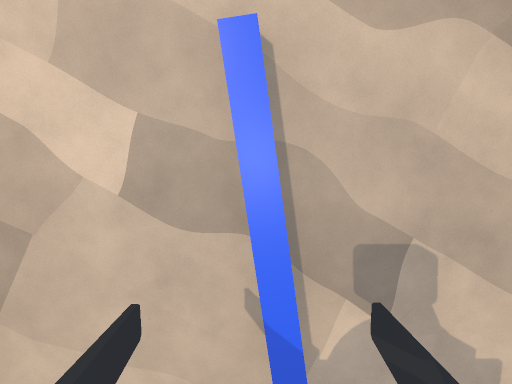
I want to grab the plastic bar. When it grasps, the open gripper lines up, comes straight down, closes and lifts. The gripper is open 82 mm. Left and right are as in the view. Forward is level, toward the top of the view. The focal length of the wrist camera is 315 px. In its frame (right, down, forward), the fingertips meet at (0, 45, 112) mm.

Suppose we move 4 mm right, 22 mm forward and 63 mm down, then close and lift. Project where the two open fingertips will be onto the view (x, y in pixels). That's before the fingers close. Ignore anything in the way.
(188, 219) and (338, 218)

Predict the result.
The fingers miss it, and close on air.

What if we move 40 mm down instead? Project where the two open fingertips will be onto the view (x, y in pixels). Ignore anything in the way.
(170, 274) and (340, 273)

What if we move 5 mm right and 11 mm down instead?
(163, 303) and (372, 302)
